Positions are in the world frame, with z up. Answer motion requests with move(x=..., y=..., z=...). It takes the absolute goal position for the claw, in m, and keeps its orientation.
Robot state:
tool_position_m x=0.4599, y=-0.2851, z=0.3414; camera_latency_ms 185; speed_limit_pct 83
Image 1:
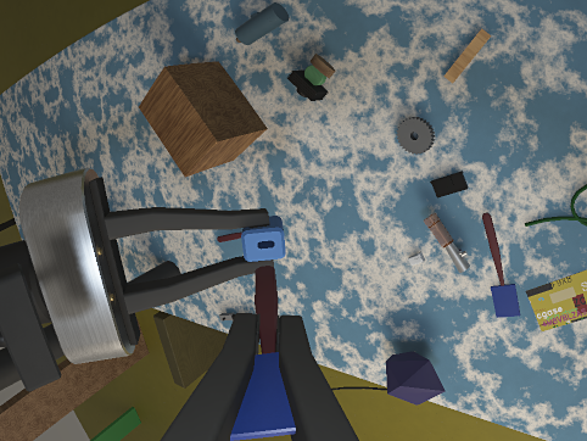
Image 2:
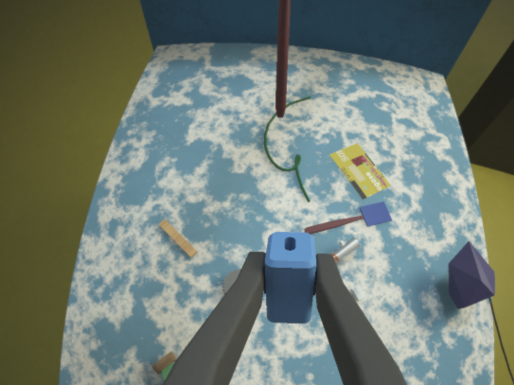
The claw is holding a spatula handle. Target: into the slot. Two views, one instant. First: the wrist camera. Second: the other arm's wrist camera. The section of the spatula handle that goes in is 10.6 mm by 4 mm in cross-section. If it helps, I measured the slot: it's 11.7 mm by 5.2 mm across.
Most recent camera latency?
185 ms
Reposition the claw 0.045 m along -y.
move(x=0.4599, y=-0.3301, z=0.3414)
